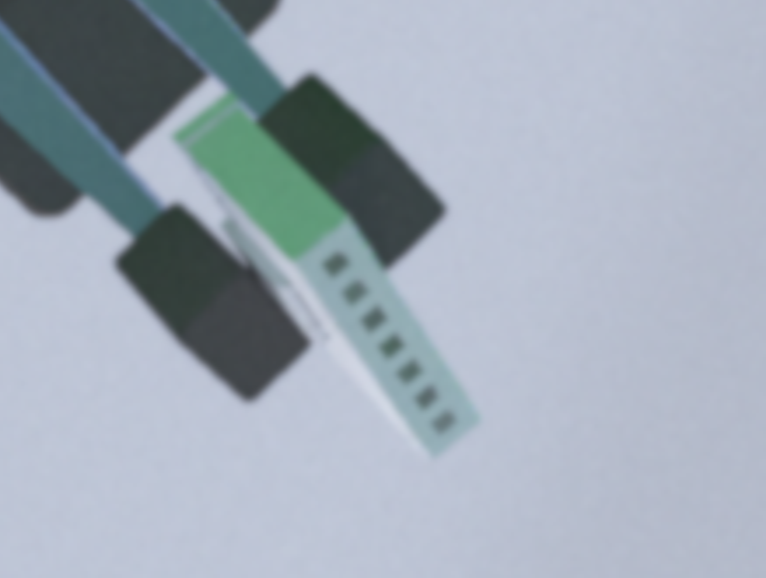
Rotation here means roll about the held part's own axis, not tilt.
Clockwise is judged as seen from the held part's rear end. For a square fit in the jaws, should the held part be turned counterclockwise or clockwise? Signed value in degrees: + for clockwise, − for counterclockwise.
8

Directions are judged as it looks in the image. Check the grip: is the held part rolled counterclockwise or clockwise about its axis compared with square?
Clockwise

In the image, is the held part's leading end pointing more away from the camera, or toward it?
Toward

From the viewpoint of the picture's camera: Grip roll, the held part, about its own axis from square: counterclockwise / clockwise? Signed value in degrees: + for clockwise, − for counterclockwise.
8
